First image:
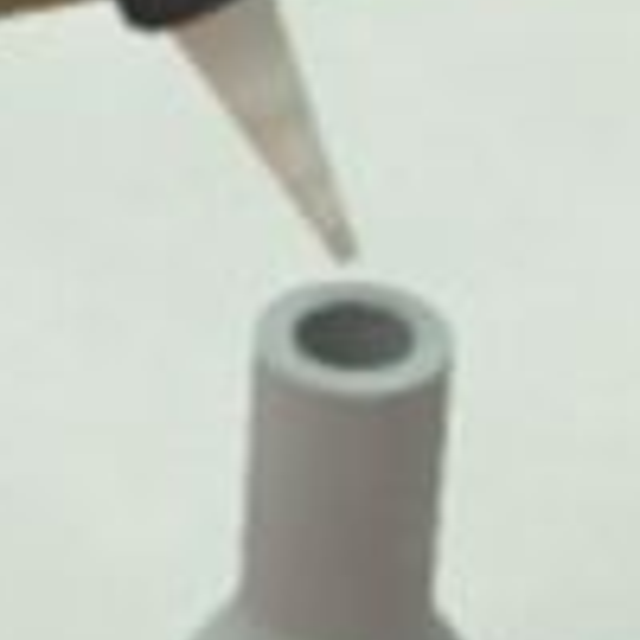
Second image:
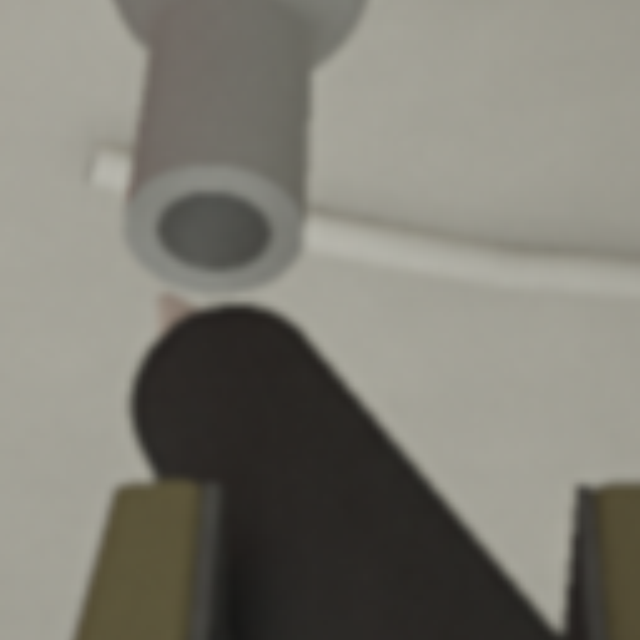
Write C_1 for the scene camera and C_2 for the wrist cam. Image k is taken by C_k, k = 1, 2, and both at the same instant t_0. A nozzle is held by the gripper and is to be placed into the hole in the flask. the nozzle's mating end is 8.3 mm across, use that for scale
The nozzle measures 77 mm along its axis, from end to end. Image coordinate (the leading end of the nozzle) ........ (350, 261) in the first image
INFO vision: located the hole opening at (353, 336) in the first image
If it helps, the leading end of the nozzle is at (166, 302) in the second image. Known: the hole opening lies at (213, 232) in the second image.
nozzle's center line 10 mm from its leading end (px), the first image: (285, 134)
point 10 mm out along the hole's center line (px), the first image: (362, 215)
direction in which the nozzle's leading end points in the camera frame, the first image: [0.45, 0.87, 0.19]
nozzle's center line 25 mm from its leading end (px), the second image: (240, 416)
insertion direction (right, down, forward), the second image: [0.00, -0.67, 0.74]
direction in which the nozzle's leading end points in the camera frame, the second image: [-0.29, -0.19, 0.94]
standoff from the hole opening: 8 mm
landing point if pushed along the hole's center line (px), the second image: (176, 224)
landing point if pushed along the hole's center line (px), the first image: (343, 358)
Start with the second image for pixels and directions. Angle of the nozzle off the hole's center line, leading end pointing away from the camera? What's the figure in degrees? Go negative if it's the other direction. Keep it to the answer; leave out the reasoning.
+32
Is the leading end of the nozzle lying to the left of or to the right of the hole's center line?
left
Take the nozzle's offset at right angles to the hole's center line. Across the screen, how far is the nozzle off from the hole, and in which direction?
3 mm to the left
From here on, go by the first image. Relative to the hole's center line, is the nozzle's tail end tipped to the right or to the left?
left
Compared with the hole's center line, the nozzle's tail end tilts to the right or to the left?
left
